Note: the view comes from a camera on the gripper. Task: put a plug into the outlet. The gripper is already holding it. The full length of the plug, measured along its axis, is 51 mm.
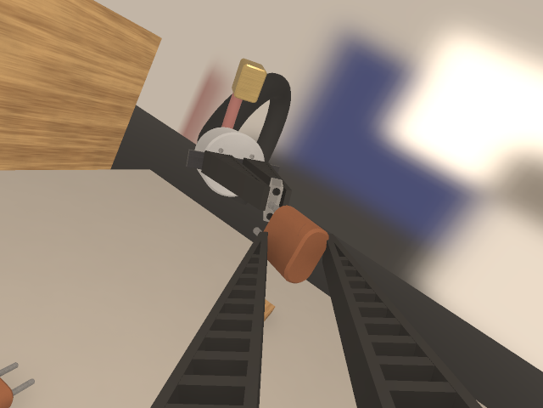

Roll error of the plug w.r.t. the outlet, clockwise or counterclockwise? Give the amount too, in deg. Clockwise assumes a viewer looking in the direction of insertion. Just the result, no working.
18° clockwise

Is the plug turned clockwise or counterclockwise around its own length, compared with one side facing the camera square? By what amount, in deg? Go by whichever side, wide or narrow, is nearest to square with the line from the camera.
17° counterclockwise

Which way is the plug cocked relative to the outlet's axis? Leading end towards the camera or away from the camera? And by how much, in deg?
7° towards

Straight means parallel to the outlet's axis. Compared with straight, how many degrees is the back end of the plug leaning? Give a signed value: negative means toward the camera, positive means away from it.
+7°

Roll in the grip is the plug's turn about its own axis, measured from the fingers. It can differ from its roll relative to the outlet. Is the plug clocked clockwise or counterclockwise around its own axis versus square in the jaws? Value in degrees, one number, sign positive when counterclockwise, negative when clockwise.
-32
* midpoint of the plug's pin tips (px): [262, 217]
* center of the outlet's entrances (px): [273, 204]
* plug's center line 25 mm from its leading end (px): [283, 235]
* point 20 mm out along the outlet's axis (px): [274, 215]
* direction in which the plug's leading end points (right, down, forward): [-0.49, -0.41, 0.77]
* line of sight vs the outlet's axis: 20°
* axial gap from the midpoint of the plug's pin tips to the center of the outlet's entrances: 24.1 mm
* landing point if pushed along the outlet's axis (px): [262, 204]
